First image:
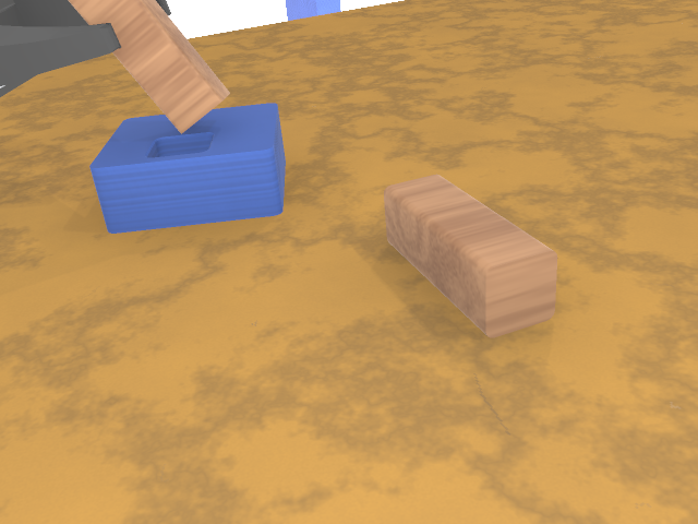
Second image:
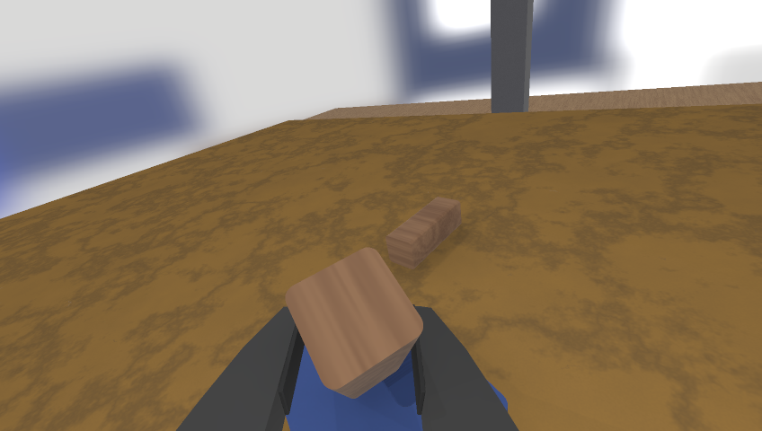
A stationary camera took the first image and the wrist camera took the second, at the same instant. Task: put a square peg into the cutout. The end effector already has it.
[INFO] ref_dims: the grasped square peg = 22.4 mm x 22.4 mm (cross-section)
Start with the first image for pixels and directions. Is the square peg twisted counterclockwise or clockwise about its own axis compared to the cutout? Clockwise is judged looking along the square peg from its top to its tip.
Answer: Clockwise

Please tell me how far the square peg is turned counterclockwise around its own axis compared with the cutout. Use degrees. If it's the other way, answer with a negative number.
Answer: -2.3

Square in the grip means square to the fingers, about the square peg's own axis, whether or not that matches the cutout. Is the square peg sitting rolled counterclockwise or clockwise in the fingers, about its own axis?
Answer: Counterclockwise

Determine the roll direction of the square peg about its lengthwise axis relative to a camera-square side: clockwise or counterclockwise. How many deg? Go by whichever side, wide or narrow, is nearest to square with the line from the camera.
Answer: Clockwise, 16.2 degrees

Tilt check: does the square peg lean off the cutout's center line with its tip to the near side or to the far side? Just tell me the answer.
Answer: Near side

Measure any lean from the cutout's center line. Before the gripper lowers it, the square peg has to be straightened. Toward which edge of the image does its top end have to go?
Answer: Right

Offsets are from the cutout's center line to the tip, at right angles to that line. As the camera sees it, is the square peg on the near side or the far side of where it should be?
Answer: the far side

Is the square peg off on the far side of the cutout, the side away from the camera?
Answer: Yes
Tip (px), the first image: [206, 113]
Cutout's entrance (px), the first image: [180, 144]
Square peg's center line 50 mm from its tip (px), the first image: [122, 11]
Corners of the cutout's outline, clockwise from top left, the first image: [156, 138], [213, 132], [207, 151], [145, 157]
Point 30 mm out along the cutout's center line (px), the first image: [164, 69]
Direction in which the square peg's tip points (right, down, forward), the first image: [0.60, 0.74, 0.29]
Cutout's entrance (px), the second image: [410, 365]
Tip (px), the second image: [362, 355]
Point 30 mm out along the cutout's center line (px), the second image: [400, 308]
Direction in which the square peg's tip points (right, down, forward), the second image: [-0.02, 0.52, 0.85]
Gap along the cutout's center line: 0.007 m
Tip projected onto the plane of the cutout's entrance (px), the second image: [366, 368]
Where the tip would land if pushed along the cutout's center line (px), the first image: [209, 130]
